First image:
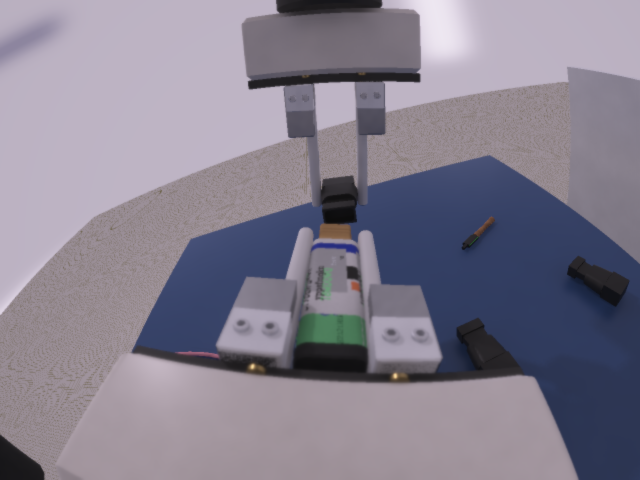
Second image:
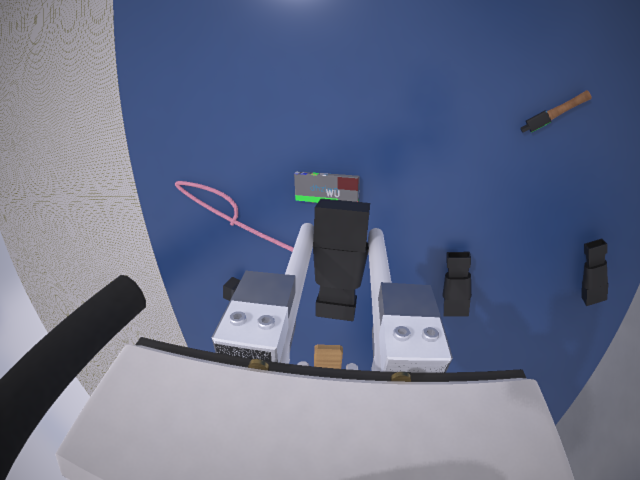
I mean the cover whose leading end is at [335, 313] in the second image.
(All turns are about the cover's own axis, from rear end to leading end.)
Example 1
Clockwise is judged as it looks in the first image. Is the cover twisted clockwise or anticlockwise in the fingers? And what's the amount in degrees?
5 deg anticlockwise
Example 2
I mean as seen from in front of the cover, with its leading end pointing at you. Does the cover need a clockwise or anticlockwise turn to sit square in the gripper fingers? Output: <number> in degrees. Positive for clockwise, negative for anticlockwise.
5
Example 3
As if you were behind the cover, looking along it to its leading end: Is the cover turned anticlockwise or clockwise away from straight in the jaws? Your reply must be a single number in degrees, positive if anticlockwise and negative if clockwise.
-5
